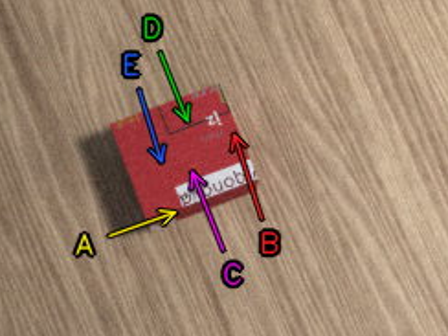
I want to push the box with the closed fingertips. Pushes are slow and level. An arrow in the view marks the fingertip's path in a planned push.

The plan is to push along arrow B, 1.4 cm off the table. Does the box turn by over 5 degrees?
Yes

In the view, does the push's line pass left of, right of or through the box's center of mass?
Right of it

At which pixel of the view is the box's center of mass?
(185, 158)

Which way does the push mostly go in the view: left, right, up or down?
up

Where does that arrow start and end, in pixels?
From (261, 219) to (234, 134)
